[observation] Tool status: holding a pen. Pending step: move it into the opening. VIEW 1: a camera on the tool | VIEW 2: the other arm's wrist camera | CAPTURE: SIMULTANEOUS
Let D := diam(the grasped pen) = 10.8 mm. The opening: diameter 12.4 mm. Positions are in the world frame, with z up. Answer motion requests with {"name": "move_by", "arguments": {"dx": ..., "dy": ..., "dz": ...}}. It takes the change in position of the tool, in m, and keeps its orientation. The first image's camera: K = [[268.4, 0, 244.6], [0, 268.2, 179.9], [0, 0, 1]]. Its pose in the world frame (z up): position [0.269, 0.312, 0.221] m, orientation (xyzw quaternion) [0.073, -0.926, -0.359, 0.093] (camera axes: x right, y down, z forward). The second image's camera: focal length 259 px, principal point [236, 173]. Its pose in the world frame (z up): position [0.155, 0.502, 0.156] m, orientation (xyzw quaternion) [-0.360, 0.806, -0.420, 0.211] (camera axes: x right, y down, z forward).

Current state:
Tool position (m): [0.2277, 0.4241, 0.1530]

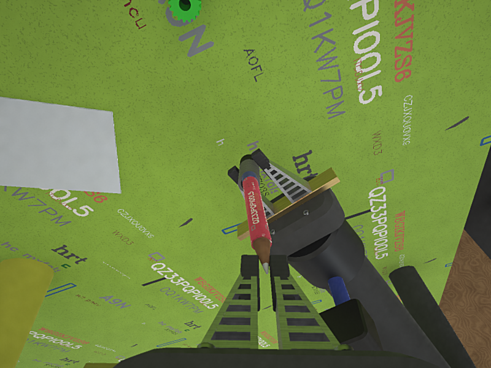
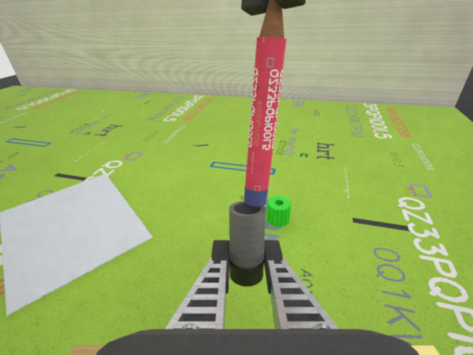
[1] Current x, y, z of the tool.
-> [0.2277, 0.4241, 0.1530]
